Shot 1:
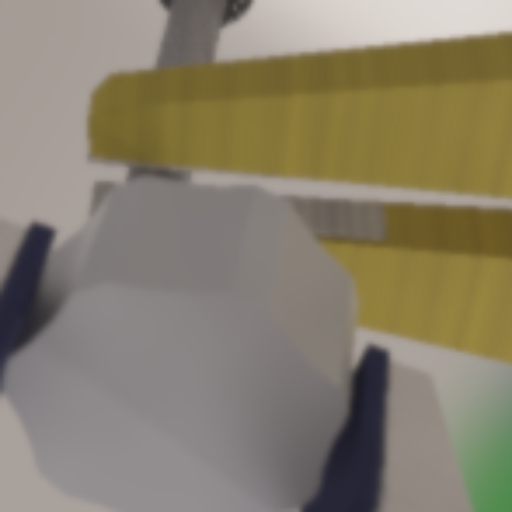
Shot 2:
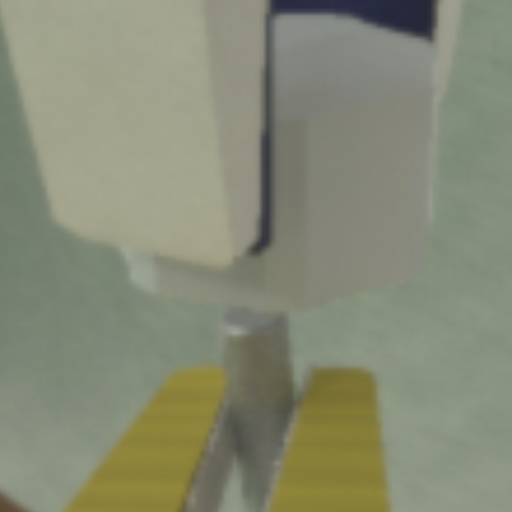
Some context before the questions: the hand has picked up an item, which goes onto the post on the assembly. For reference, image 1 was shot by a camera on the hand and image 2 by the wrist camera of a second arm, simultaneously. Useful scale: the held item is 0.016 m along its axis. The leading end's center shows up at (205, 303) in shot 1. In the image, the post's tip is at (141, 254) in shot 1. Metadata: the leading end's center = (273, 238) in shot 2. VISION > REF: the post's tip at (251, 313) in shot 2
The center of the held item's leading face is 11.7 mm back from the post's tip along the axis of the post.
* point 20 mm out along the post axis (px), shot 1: (108, 395)
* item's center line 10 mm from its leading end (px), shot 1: (187, 372)
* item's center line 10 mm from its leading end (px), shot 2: (272, 128)
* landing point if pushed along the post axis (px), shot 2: (285, 355)
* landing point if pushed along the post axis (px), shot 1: (218, 224)
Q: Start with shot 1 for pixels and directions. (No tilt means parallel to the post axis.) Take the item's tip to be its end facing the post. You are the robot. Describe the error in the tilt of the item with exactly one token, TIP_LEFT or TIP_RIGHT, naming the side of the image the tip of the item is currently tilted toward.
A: TIP_RIGHT
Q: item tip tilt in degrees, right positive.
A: 2.9
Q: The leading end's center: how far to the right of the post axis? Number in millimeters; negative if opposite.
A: +7
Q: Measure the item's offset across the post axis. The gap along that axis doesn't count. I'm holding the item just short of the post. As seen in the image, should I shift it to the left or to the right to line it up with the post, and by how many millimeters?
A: To the left, 7 mm
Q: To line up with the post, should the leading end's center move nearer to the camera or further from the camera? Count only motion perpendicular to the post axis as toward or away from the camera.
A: further
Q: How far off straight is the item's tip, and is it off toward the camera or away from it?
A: 3.9°, away from the camera
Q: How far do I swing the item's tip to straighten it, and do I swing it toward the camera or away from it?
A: 3.9°, toward the camera
